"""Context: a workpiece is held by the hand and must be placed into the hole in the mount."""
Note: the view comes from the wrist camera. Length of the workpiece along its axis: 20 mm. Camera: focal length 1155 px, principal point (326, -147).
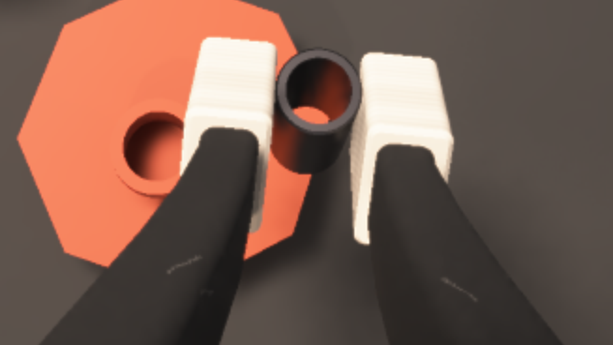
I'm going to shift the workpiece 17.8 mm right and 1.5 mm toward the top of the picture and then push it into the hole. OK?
Not yet. That move goes the wrong way. Swing the workpiece's back end 3 deg right and 7 deg toward the bottom of the picture, pivoting on its tip. Shift the workpiece 17.8 mm left and 1.5 mm toward the top of the picture. Then push it straight in.
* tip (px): (306, 135)
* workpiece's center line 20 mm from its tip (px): (318, 91)
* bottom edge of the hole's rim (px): (155, 181)
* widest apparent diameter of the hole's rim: 71 px
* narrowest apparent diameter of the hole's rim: 68 px
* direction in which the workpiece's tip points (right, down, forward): [-0.08, 0.45, 0.89]
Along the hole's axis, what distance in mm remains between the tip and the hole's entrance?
Can't tell exactly from nearly end-on: probably 18 to 36 mm. A look from the side would help.
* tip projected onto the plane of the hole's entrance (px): (283, 158)
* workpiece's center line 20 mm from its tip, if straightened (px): (327, 114)
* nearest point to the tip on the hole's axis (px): (154, 120)
